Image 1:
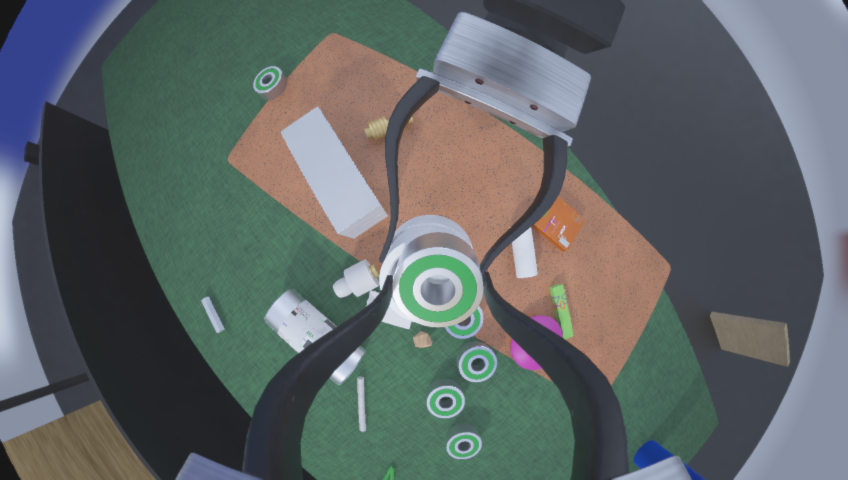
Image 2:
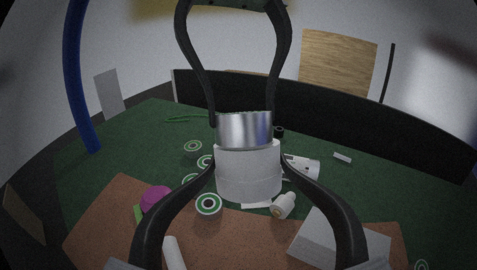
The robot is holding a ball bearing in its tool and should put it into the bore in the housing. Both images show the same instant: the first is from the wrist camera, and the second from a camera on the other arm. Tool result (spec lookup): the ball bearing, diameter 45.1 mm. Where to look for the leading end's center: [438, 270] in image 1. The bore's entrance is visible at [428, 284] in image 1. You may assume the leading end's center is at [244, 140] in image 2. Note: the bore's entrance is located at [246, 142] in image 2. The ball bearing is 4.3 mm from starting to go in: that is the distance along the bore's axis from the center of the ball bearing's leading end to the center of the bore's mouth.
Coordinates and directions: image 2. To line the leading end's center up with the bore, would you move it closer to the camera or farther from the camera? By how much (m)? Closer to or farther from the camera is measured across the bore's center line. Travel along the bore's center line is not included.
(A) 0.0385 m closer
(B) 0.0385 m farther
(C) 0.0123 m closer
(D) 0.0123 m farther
D
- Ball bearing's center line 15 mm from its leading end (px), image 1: [437, 283]
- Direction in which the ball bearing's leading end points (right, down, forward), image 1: [0.02, -0.36, 0.93]
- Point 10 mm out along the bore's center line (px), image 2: [245, 131]
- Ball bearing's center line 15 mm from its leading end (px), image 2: [243, 121]
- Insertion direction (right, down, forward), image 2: [0.06, 0.98, 0.18]
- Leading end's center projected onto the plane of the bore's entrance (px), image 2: [244, 146]
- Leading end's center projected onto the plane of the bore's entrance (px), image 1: [438, 267]
